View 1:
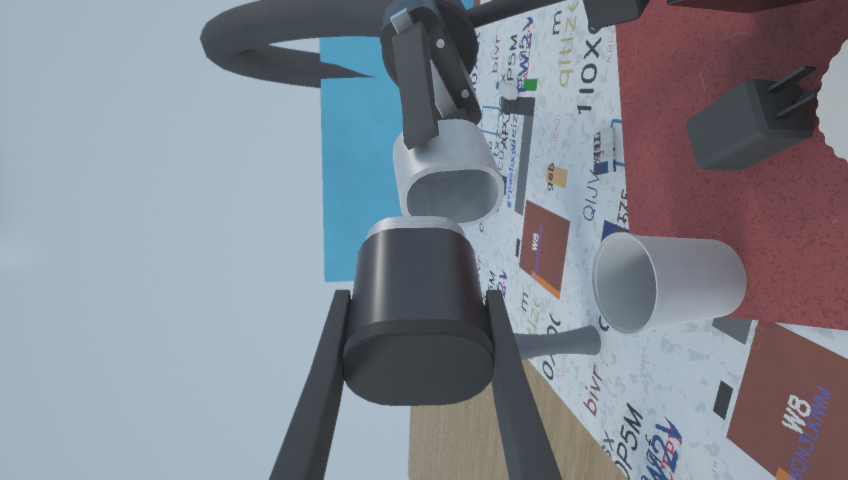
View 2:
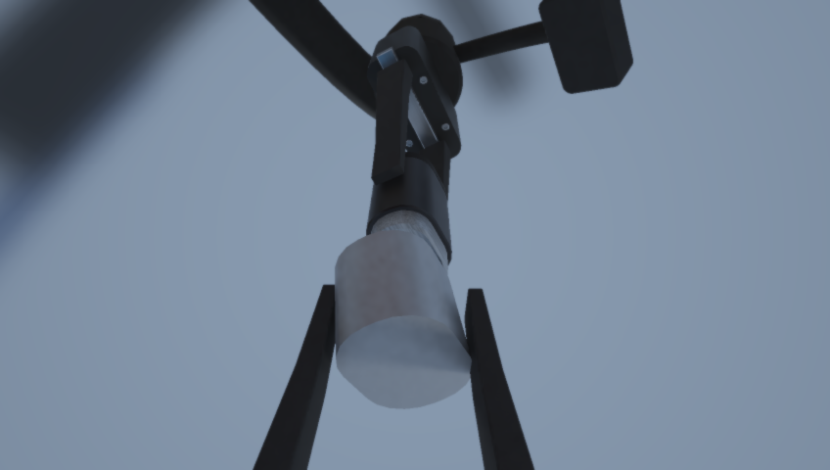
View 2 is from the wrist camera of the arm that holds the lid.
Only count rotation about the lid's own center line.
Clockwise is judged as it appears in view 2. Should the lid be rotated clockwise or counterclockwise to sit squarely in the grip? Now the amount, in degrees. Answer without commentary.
clockwise, 27 degrees

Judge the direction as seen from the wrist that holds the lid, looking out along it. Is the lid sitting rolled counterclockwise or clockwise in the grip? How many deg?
counterclockwise, 27 degrees
